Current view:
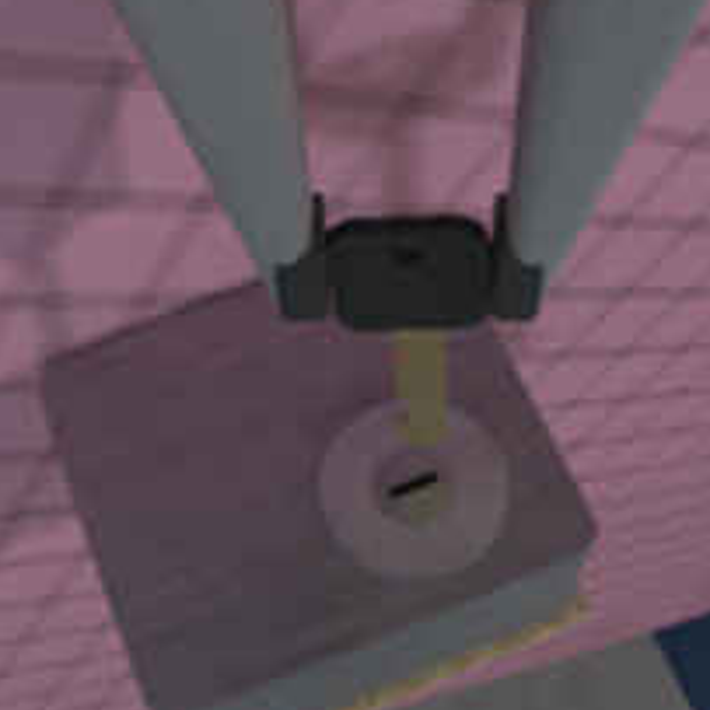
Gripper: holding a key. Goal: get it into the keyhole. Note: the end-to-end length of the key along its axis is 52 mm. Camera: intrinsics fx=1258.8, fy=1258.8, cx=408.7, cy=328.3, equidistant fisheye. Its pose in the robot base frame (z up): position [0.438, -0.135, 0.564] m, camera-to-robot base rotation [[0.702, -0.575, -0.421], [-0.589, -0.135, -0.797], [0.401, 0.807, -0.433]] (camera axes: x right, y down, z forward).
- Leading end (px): x=424, y=442
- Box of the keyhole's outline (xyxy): [388, 469, 439, 500]
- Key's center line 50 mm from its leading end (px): x=405, y=237
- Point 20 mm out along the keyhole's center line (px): x=414, y=435
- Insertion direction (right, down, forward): [0.00, 0.47, 0.88]
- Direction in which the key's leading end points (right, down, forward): [0.06, 0.58, 0.82]
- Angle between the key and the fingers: 8°
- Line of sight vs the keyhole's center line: 21°
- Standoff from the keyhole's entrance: 9.3 mm
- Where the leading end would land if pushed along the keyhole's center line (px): x=424, y=464
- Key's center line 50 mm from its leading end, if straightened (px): x=429, y=278
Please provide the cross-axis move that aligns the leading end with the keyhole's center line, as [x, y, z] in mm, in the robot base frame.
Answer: [-2.2, 1.9, 2.6]
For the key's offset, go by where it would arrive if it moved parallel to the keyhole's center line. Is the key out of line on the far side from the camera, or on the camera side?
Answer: On the far side from the camera, 3.5 mm.
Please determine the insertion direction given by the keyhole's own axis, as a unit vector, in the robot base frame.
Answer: [-0.64, -0.77, 0.00]
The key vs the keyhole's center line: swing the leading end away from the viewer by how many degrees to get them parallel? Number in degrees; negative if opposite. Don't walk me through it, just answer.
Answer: 7
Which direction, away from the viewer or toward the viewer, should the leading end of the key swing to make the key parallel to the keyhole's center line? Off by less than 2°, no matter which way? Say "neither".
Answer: Away
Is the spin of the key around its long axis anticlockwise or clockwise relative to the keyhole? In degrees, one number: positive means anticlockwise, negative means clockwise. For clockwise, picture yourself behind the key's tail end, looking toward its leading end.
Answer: -24
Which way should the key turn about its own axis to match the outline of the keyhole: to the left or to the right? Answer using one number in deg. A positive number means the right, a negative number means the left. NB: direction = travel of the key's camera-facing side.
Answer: 24
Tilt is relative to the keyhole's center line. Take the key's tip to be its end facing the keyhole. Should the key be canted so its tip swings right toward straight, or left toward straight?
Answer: Left
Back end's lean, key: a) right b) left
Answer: b
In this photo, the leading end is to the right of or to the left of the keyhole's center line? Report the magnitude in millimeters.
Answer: Right, 1.5 mm
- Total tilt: 8°
